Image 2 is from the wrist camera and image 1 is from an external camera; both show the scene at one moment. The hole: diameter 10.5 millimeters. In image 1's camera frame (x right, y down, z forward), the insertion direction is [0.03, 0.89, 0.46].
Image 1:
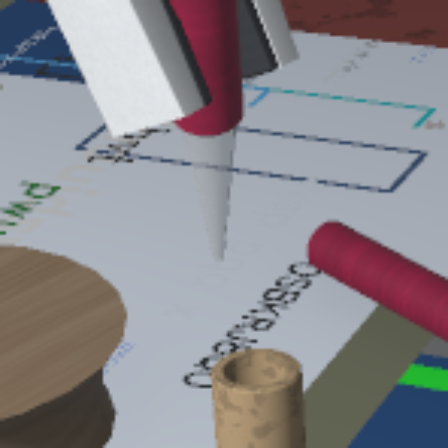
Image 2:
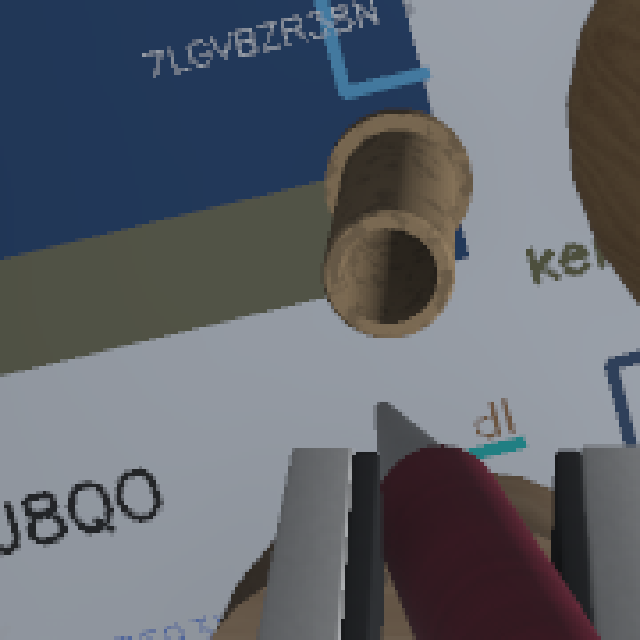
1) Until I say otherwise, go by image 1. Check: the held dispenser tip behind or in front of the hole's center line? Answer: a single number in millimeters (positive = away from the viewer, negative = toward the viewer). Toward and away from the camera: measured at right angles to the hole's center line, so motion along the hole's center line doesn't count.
3.6
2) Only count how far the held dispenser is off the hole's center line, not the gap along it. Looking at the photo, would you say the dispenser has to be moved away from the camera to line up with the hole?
No
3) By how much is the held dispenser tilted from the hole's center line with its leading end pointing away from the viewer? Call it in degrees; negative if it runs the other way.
15
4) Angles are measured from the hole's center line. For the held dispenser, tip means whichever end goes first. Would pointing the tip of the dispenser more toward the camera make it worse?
No
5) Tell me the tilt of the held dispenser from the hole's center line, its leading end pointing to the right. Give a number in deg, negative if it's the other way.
0
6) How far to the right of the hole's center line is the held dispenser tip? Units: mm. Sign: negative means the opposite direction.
-4.6
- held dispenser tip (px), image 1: (218, 257)
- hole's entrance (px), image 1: (256, 369)
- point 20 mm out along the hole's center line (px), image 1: (248, 254)
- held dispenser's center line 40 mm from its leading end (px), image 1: (203, 47)
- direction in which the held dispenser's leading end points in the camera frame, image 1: [0.00, 0.73, 0.68]
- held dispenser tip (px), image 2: (382, 409)
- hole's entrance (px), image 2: (388, 276)
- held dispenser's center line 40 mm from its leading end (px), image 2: (467, 571)
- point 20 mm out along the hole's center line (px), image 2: (378, 360)
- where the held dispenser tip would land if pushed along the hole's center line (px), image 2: (391, 328)
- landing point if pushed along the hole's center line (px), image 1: (226, 360)
